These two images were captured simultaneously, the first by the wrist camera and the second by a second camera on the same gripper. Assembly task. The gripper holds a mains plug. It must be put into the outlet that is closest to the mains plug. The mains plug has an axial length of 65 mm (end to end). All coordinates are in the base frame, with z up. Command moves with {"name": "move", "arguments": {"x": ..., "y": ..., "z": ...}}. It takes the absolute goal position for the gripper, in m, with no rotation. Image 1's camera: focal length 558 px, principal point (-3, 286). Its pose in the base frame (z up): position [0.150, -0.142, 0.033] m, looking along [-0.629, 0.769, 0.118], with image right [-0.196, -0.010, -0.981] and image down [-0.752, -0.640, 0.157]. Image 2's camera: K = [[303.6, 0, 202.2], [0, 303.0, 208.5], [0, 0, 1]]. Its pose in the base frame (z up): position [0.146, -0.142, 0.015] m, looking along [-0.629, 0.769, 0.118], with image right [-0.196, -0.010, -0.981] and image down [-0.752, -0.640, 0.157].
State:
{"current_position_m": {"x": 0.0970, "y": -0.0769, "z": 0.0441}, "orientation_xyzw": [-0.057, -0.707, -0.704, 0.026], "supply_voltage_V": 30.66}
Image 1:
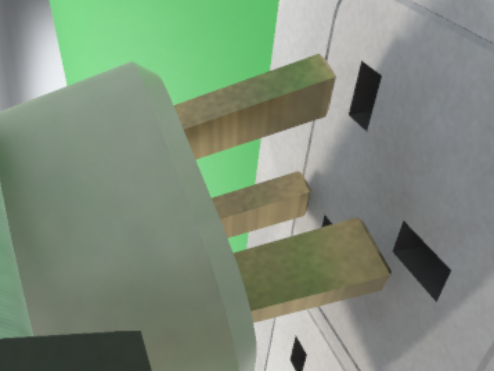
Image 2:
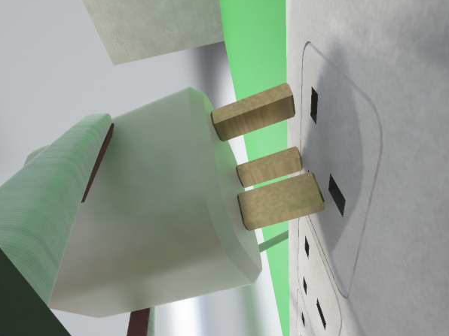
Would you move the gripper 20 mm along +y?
{"name": "move", "arguments": {"x": 0.0970, "y": -0.0569, "z": 0.0441}}

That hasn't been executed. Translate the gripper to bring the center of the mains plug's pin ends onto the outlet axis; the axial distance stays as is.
{"name": "move", "arguments": {"x": 0.0967, "y": -0.0811, "z": 0.0441}}

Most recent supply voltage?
30.66 V
